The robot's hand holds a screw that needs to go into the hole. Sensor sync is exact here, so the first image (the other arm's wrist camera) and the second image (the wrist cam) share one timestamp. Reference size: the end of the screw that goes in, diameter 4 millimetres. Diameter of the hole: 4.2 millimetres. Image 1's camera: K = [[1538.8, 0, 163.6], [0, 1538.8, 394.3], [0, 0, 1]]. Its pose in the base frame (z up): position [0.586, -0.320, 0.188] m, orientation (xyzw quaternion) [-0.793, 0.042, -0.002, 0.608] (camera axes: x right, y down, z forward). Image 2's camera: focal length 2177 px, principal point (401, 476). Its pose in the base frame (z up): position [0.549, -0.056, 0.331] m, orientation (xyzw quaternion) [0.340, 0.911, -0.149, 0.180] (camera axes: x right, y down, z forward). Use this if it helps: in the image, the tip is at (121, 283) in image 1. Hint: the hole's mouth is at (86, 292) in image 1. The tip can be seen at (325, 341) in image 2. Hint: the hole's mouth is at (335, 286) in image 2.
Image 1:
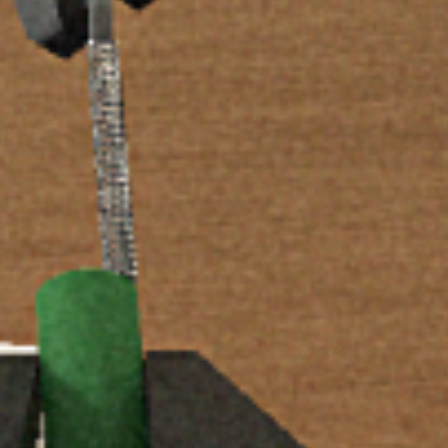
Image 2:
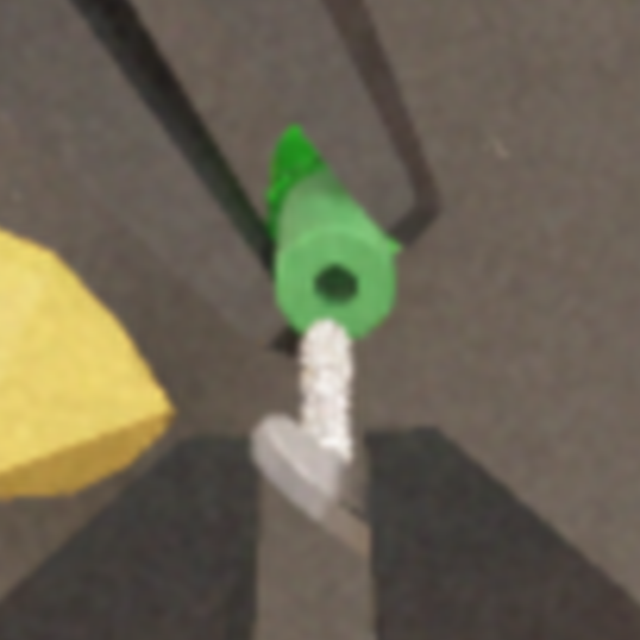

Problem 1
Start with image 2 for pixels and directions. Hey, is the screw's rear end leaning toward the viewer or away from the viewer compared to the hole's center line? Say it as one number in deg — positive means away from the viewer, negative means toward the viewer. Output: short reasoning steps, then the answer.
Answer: If it were straight, the screw would be seen about 17° from end-on
It's seen about 17° from end-on
Its rear end leans 17 - 17 = 0°
=> 0
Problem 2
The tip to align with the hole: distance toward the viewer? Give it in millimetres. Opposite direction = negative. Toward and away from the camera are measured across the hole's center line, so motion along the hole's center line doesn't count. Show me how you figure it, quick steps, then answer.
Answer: Image 2: tip at (325, 341), hole at (335, 286)
Image 1: tip at (121, 283), hole at (86, 292)
Let g be the gap along the axis, d the offset away from image 2's camera, and s the offset to the right in image 2
s ≈ -1.0 mm
In image 2 it looks 5.1 mm out along the axis: 0.27 g + 0.96 d + 0.01 s = 5.1
In image 1 it looks 0.7 mm out along the axis: 0.87 g - 0.35 d - 0.34 s = 0.7
Solving: g = 2.3 mm, d = 4.7 mm
=> 4.7
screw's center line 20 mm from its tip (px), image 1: (109, 136)
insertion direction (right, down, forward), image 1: [0.08, 0.90, -0.42]
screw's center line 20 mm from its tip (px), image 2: (326, 411)
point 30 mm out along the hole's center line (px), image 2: (338, 386)
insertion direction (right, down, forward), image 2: [-0.04, -0.35, 0.94]
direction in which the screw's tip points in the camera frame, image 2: [-0.04, -0.35, 0.94]
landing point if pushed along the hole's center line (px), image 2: (325, 334)
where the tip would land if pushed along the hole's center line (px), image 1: (122, 301)
